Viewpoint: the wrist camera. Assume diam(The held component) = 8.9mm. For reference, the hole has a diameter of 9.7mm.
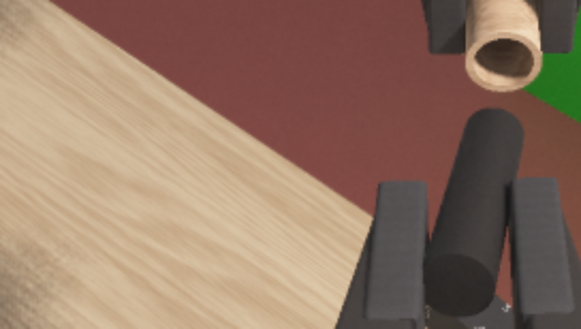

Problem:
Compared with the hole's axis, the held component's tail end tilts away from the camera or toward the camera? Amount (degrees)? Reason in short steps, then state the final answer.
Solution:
Tip at (494, 134)
30 mm back along its center line: (462, 262)
If it were straight, that would be at (500, 304)
The difference has a component of 36.9 px toward the camera
At about 5.44 px/mm, that's 36.9 / 5.44 = 6.8 mm
Its tail end leans asin(6.8 / 30) = 13° that way, so its tip points away from the camera
So: Toward, 13°
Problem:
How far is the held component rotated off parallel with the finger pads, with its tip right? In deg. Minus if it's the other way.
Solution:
9
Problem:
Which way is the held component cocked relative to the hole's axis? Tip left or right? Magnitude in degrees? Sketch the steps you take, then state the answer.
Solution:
Tip at (494, 134)
30 mm back along its center line: (462, 262)
If it were straight, that would be at (500, 304)
The difference has a component of 35.6 px left
At about 8.42 px/mm, that's 35.6 / 8.42 = 4.2 mm
Its tail end leans asin(4.2 / 30) = 8° that way, so its tip points right
So: Right, 8°
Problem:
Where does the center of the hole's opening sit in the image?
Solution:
(503, 62)
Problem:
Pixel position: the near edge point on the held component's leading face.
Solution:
(493, 107)
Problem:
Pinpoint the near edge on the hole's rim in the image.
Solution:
(502, 38)
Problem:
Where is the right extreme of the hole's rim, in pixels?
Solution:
(534, 60)
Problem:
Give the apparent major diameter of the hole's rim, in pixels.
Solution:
61 px
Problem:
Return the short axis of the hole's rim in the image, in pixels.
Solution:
47 px
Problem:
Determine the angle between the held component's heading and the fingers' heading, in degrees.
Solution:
10°
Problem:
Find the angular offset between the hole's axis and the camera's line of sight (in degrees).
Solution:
39°
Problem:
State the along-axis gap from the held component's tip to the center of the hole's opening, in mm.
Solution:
16.8 mm
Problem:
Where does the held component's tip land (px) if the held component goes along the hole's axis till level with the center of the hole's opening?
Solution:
(491, 62)
